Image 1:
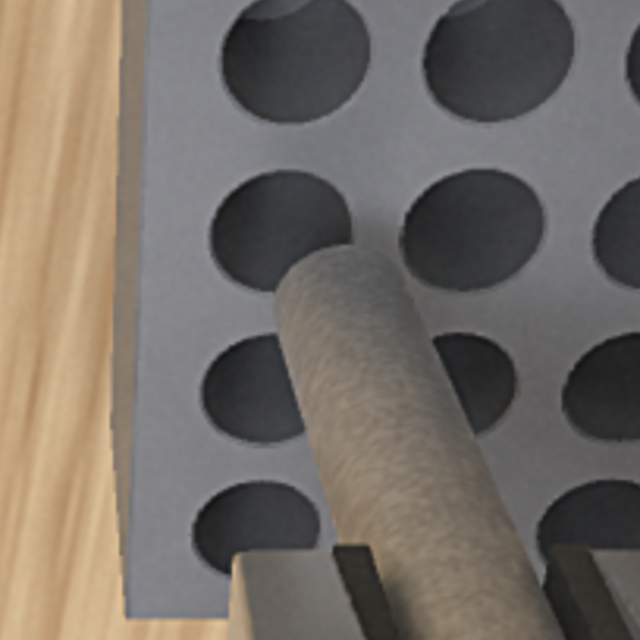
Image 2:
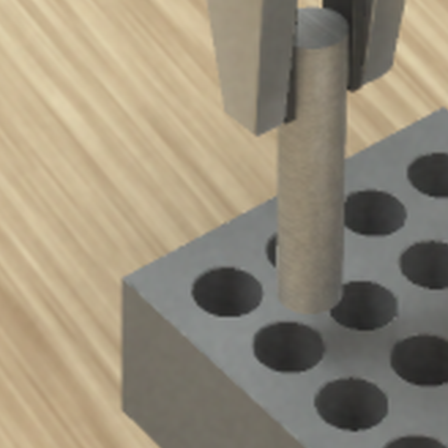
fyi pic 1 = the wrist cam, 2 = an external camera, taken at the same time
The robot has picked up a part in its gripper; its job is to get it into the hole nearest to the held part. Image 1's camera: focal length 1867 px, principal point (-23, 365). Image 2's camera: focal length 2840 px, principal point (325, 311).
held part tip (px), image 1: (340, 306)
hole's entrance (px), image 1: (282, 234)
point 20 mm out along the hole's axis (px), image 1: (311, 356)
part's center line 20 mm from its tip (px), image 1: (385, 426)
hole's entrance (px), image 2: (289, 345)
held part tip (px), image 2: (309, 292)
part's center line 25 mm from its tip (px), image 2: (311, 180)
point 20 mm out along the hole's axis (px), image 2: (293, 265)
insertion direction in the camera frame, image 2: [-0.05, 0.70, 0.71]
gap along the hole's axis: 11.6 mm
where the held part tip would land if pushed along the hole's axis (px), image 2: (306, 338)
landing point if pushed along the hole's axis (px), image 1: (322, 239)
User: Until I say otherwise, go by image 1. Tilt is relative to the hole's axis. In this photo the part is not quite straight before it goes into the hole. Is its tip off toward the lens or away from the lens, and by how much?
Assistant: Away from the lens, 4°
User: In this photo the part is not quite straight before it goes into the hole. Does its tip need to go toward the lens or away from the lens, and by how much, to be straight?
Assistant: Toward the lens, 4°
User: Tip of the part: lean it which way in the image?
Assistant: Right
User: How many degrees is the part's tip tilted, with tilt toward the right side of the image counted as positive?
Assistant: -2°
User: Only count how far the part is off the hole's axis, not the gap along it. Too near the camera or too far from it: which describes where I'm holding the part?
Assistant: Too far from it.
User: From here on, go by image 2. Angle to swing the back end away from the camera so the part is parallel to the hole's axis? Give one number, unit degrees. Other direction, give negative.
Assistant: -4
